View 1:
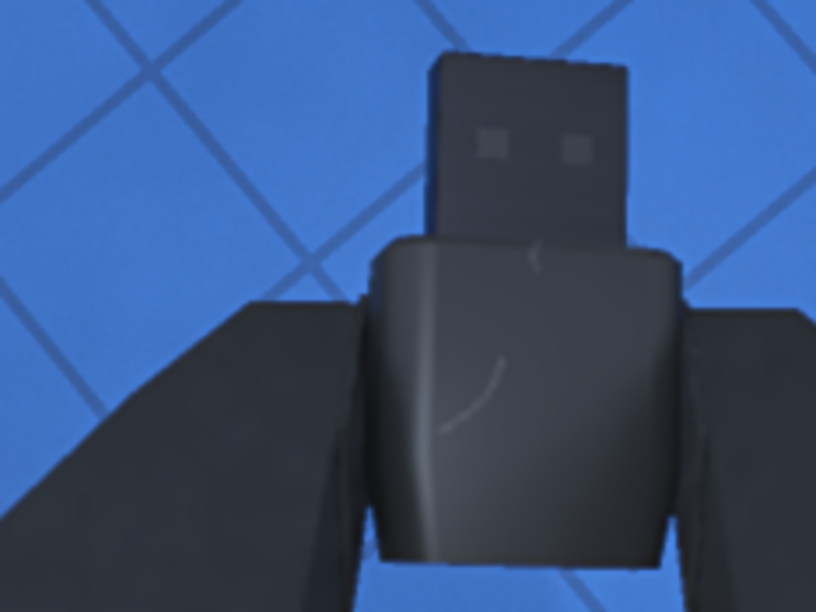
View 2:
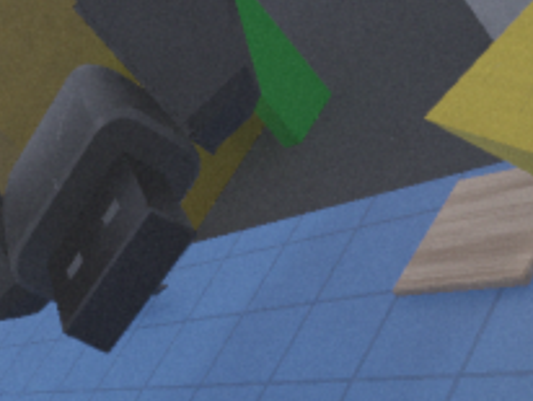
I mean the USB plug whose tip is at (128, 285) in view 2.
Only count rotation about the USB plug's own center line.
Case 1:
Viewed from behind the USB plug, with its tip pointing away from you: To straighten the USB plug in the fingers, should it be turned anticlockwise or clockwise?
Anticlockwise
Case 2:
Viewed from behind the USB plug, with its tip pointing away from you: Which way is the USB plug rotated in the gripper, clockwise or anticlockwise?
Clockwise
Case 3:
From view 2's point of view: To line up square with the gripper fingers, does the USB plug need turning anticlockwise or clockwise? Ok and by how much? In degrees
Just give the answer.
Clockwise, 14 degrees
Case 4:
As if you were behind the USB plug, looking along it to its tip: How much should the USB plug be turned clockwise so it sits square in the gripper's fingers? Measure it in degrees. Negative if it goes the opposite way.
-14
